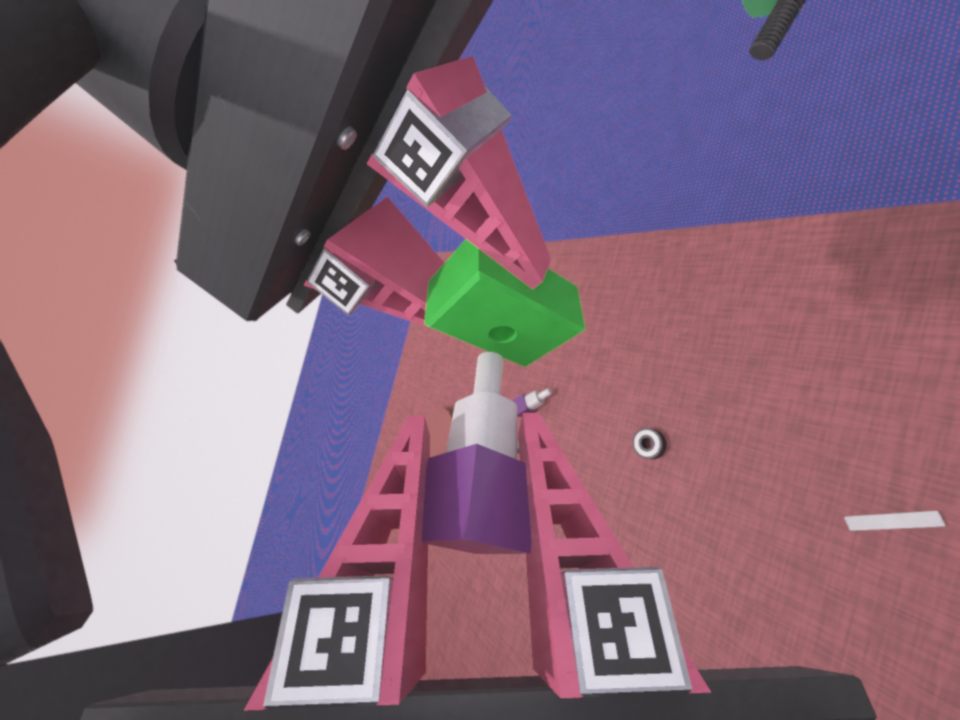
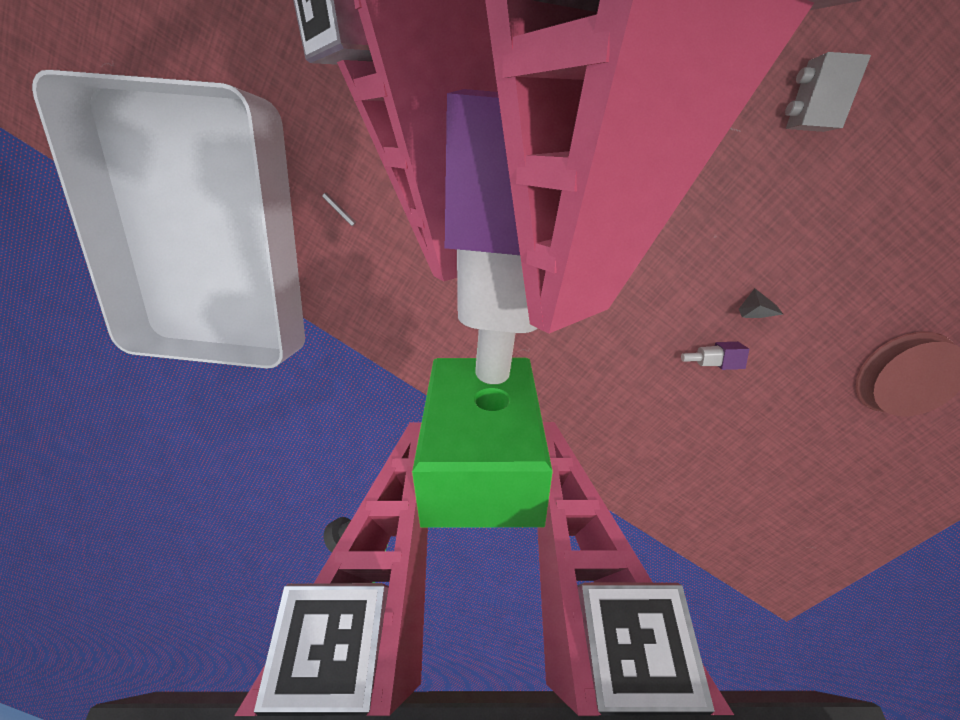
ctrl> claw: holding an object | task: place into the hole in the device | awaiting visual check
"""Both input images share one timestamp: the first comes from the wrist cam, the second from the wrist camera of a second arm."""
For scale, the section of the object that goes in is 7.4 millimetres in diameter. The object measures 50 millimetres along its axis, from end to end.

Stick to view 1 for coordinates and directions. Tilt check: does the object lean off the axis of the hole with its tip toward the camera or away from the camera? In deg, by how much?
1 degree toward
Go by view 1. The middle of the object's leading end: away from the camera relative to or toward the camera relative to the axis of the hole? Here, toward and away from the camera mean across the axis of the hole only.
Toward
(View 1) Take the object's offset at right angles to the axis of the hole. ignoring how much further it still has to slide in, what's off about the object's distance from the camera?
it's too close
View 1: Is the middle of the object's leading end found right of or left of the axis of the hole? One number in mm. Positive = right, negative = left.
-4
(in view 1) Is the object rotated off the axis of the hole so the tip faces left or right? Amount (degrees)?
6 degrees right
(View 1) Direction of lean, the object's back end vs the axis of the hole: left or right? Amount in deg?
6 degrees left
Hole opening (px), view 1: [502, 334]
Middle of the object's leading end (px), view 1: [490, 358]
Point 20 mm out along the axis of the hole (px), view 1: [504, 391]
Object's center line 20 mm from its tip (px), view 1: [484, 422]
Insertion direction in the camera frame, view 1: [0.00, -0.84, 0.54]
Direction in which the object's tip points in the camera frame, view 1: [0.10, -0.85, 0.52]
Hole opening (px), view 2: [492, 399]
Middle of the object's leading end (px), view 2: [492, 373]
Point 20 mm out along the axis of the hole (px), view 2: [493, 325]
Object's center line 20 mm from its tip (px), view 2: [501, 290]
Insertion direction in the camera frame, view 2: [0.01, 0.84, 0.54]
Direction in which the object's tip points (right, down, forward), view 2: [-0.07, 0.80, 0.60]
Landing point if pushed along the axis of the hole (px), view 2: [491, 412]
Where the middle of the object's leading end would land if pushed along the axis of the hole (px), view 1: [490, 328]
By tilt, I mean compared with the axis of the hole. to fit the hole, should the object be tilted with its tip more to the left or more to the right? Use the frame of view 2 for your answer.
right
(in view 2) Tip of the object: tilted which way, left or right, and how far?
5° to the left
